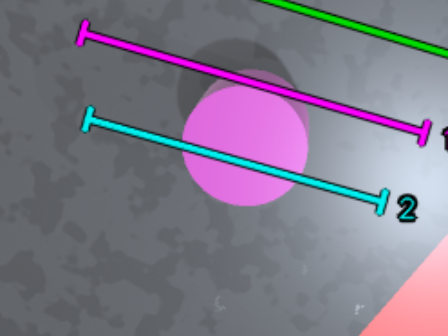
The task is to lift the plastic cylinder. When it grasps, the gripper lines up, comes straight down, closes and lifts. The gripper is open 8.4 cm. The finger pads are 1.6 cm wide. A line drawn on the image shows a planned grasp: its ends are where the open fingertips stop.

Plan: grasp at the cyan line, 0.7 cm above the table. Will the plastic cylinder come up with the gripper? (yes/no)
yes
